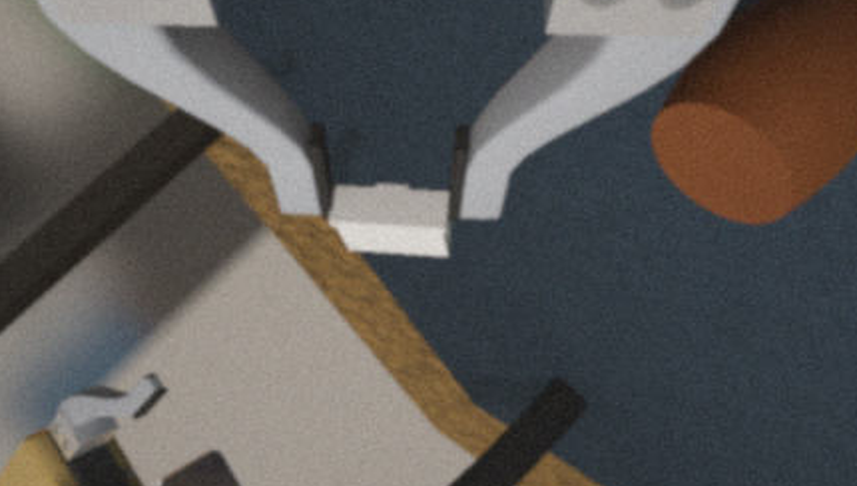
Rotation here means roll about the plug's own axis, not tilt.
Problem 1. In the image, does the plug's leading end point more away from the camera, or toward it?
Away
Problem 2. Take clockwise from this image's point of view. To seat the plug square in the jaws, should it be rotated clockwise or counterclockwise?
Counterclockwise
